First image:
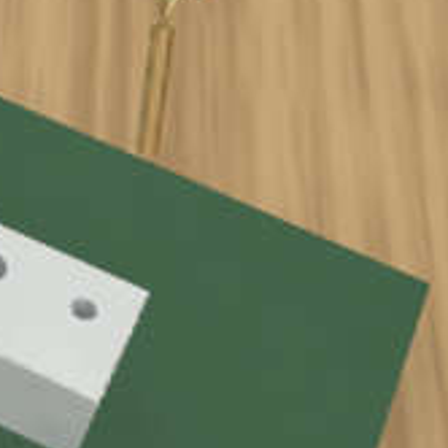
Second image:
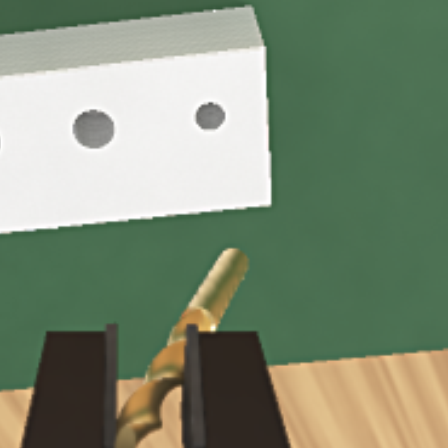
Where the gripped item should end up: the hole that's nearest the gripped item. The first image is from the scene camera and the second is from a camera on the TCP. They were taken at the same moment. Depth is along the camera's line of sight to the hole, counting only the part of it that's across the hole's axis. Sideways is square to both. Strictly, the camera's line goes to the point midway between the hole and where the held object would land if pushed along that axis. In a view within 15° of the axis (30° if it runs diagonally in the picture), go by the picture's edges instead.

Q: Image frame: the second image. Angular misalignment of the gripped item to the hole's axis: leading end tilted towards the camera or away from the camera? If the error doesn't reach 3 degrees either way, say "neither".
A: Away

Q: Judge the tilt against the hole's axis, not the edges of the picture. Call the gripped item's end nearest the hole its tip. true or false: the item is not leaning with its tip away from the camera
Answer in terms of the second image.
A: false

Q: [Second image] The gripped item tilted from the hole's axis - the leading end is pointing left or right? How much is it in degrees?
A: 12 degrees right

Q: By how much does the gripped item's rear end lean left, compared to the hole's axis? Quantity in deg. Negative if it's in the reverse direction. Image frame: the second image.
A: +12
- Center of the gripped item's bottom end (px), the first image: (146, 152)
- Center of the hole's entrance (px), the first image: (84, 309)
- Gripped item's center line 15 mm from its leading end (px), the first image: (157, 75)
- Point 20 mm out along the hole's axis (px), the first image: (109, 245)
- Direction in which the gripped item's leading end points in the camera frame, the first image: [-0.03, 0.89, 0.46]
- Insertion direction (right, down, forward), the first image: [-0.12, 0.66, 0.74]
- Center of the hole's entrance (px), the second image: (209, 116)
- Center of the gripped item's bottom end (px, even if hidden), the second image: (234, 262)
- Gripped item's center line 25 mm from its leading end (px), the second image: (196, 325)
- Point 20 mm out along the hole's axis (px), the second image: (219, 171)
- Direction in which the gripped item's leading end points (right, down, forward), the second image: [0.27, -0.29, 0.92]
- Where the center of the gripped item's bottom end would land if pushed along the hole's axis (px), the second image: (209, 117)
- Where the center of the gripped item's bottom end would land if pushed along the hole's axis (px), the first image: (83, 309)
